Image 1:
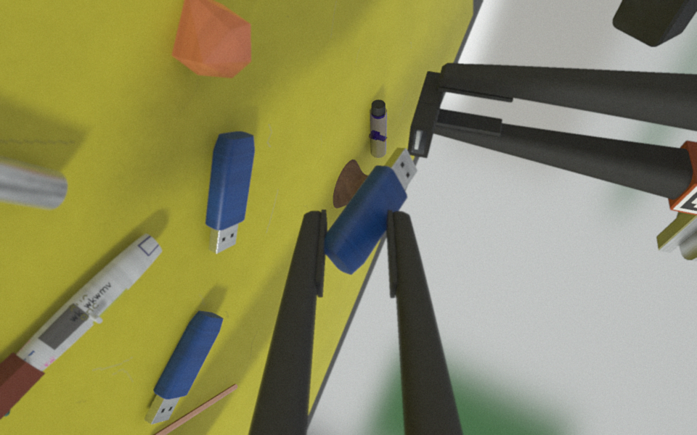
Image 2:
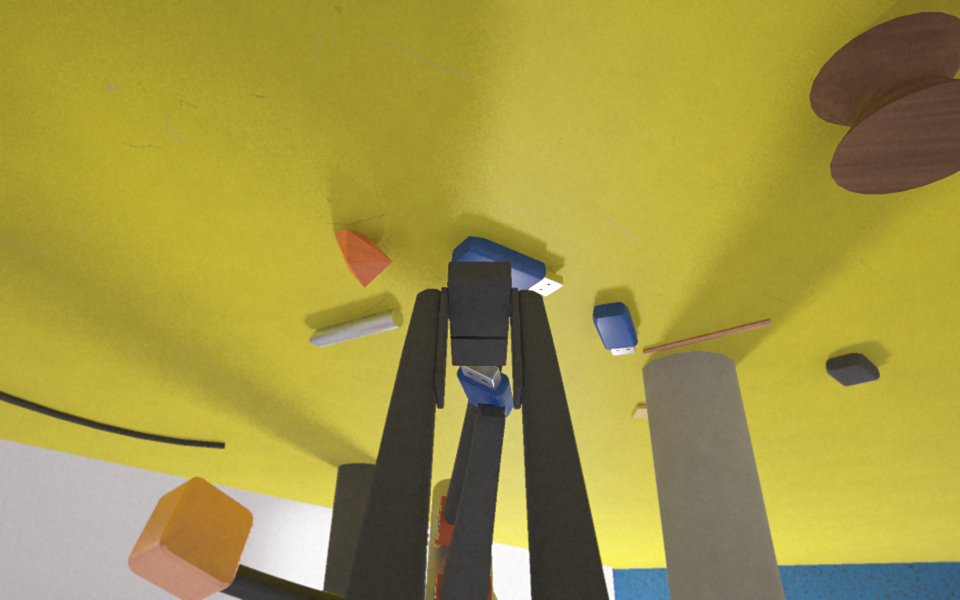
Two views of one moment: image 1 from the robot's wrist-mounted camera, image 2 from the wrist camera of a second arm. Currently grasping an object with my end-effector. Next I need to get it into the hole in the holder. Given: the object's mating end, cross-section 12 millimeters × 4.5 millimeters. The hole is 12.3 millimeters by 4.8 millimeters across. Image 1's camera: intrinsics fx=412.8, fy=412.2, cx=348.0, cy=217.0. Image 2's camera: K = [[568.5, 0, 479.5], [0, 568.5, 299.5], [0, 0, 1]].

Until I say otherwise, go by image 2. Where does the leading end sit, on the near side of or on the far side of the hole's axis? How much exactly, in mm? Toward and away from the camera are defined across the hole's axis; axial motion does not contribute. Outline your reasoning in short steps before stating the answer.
Image 2: leading end at (478, 365), hole at (479, 354)
Image 1: leading end at (407, 159), hole at (419, 142)
Let g be the gap along the axis, d the offset away from image 2's camera, and s the offset to the right in image 2
s ≈ 0.0 mm
In image 2 it looks 3.7 mm out along the axis: 0.58 g - 0.82 d = 3.7
In image 1 it looks 7.0 mm out along the axis: 0.7 g + 0.06 d + 0.71 s = 7.0
Solving: g = 9.8 mm, d = 2.4 mm
Answer: far side, 2.4 mm
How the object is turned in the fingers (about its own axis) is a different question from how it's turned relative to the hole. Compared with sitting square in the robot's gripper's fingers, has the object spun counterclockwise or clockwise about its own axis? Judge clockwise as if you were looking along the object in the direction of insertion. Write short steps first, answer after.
Across its leading end, its midline runs from (475, 372) to (482, 359)
Square in the fingers, that would run from (479, 372) to (478, 359)
So it's rolled about 33° counterclockwise
Answer: counterclockwise
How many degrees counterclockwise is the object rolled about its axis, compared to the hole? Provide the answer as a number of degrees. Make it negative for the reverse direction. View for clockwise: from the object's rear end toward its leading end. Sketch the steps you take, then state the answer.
Across its leading end, its midline runs from (475, 372) to (482, 359)
Matched to the hole, that would run from (479, 372) to (478, 359)
So it's rolled about 29° counterclockwise
Answer: 29
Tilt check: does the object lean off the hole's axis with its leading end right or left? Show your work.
Leading end at (478, 365)
30 mm back along its center line: (487, 391)
If it were straight, that would be at (478, 413)
The difference has a component of 8.8 px right
At about 2.8 px/mm, that's 8.8 / 2.8 = 3.1 mm
Its rear end leans asin(3.1 / 30) = 6° that way, so its leading end points left
Answer: left
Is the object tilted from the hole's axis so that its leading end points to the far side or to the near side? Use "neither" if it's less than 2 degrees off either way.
near side
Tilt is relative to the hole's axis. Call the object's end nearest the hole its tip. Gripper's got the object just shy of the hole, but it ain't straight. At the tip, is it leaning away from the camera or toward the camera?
Toward
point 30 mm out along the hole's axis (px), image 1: (402, 200)
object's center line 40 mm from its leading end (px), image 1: (351, 240)
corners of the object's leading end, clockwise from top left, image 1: (396, 147), (406, 147), (418, 170), (408, 169)
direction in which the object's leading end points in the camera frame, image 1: [0.54, -0.75, 0.38]
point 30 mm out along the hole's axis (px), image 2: (478, 405)
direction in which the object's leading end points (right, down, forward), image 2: [-0.10, -0.41, -0.91]
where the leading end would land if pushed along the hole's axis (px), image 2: (479, 347)
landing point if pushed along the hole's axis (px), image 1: (412, 141)
